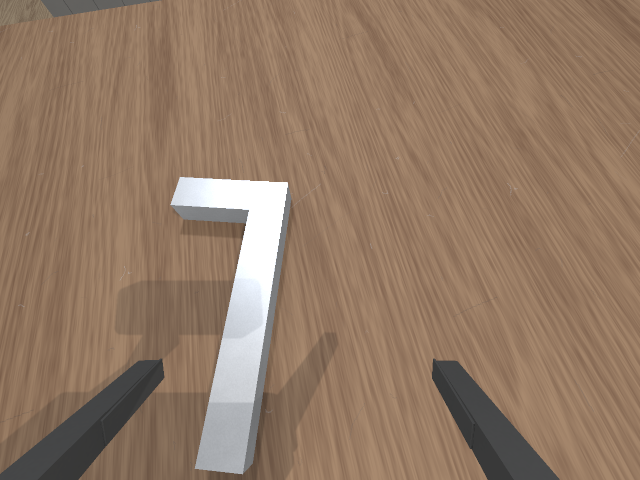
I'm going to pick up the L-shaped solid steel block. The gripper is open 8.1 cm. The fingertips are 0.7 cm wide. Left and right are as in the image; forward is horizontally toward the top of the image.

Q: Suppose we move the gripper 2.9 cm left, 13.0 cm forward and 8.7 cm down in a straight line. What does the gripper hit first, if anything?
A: The L-shaped solid steel block
